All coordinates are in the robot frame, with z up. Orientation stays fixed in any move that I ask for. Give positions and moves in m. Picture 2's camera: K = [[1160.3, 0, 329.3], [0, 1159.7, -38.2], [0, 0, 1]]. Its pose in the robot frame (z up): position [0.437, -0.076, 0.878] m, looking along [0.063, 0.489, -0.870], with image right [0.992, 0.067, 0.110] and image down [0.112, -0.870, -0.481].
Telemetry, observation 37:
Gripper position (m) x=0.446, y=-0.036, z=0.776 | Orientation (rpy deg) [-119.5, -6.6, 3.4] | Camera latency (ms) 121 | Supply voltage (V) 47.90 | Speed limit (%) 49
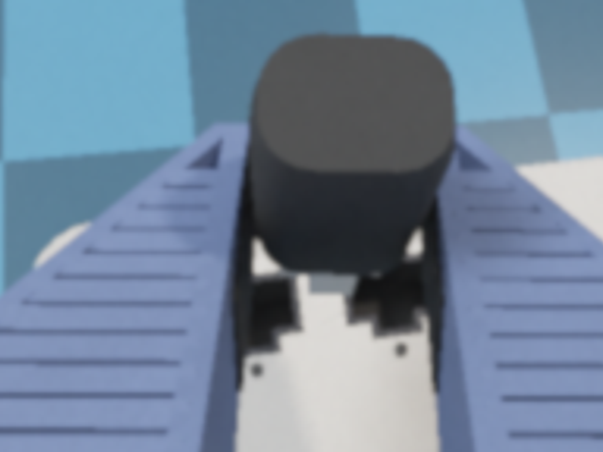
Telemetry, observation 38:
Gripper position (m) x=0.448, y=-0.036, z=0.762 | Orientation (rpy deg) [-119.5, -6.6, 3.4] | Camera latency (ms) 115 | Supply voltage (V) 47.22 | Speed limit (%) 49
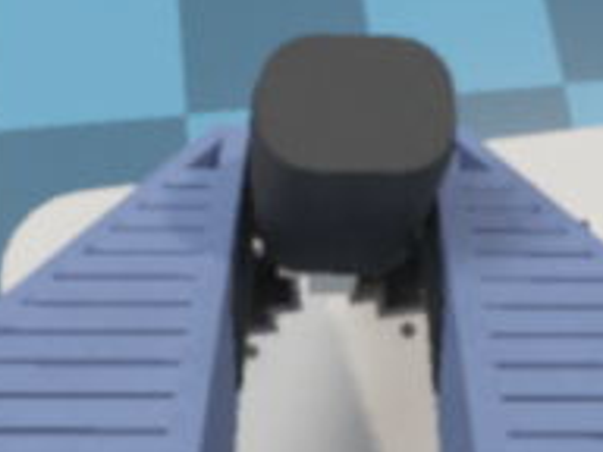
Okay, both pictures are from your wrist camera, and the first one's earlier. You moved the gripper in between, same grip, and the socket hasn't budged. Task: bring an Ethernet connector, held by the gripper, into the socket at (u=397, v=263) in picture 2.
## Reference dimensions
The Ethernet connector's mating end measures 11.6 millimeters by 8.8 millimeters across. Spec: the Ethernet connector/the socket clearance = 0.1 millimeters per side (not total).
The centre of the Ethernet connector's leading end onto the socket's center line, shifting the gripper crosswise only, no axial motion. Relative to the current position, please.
x=0.009, y=0.002, z=0.001

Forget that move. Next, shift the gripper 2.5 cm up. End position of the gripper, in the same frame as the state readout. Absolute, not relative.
x=0.448, y=-0.036, z=0.787

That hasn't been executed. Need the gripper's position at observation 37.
x=0.446, y=-0.036, z=0.776
